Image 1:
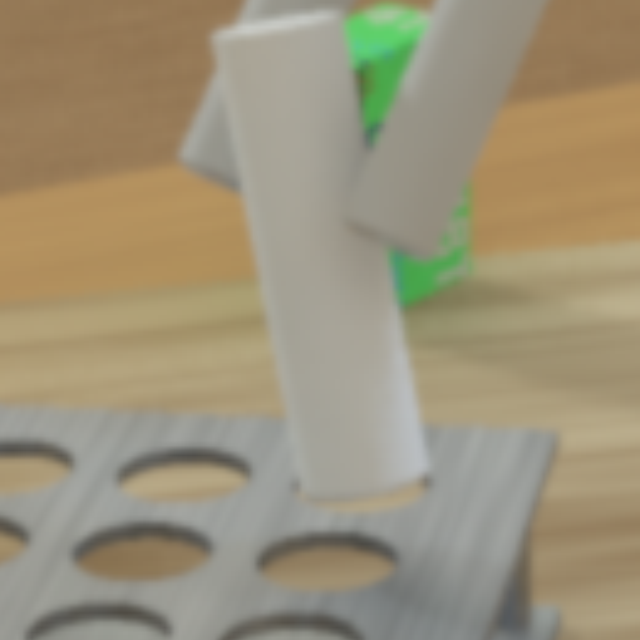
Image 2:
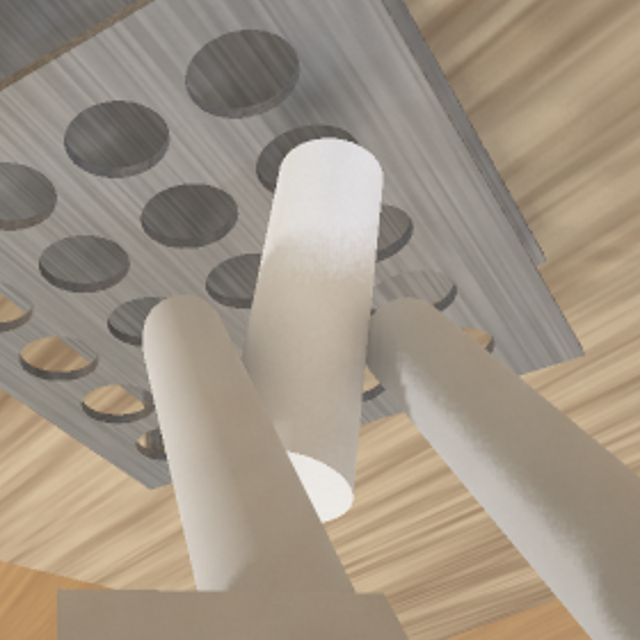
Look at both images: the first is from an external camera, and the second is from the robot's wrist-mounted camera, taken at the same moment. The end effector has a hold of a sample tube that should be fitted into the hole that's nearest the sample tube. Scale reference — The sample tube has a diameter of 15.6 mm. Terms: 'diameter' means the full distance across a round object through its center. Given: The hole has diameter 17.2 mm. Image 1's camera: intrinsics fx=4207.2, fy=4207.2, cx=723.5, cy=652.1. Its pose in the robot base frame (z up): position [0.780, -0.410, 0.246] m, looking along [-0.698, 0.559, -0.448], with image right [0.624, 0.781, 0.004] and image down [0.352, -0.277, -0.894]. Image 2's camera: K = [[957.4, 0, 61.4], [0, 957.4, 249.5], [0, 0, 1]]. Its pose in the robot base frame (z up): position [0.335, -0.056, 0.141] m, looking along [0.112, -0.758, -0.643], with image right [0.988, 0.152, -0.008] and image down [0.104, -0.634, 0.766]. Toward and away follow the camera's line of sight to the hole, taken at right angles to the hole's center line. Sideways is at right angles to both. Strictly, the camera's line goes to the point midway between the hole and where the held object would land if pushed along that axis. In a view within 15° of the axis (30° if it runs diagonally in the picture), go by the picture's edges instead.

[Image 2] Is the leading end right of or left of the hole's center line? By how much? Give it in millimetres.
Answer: Right, 3.0 mm

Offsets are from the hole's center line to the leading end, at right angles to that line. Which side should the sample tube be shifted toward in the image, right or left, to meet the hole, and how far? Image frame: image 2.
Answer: Left, 3.0 mm

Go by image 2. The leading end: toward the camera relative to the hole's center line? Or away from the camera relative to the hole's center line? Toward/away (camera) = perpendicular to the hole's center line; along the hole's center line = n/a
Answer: Toward

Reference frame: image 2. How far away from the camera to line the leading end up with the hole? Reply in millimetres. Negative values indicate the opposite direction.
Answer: 5.0

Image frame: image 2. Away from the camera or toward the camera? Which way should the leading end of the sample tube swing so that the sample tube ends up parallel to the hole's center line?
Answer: Toward

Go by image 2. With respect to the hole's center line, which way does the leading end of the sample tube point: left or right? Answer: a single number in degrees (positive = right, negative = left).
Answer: 14

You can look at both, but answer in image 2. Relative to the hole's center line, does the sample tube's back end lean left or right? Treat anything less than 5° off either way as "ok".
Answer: Left

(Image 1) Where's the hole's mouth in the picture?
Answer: [327, 560]

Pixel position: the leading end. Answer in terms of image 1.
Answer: [366, 487]

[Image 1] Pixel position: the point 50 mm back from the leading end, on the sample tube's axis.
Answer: [287, 77]

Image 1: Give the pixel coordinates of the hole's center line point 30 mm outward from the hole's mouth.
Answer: [317, 330]

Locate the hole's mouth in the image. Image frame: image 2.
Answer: [308, 163]

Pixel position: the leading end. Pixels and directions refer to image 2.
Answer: [330, 173]

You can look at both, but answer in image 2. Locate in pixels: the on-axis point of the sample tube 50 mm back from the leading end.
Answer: [290, 442]

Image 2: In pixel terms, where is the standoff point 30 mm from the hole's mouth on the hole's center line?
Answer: [340, 309]

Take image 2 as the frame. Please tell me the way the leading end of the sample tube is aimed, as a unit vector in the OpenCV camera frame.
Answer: [0.28, -0.70, 0.65]

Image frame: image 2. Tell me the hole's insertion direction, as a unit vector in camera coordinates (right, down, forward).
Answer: [0.01, -0.77, 0.64]

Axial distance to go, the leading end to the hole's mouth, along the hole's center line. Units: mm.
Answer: 8.1 mm

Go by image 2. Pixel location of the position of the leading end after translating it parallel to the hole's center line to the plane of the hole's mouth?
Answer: [322, 137]

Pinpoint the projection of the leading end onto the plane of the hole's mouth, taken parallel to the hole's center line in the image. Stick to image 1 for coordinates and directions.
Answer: [368, 548]
